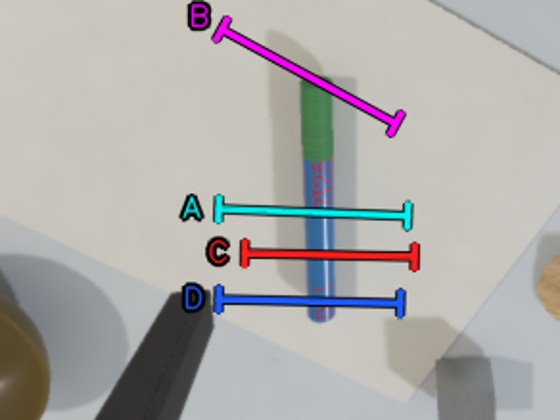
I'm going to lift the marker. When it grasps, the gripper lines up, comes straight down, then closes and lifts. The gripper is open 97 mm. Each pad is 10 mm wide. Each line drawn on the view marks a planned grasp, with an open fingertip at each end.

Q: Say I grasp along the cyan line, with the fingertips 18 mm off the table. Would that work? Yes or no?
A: No
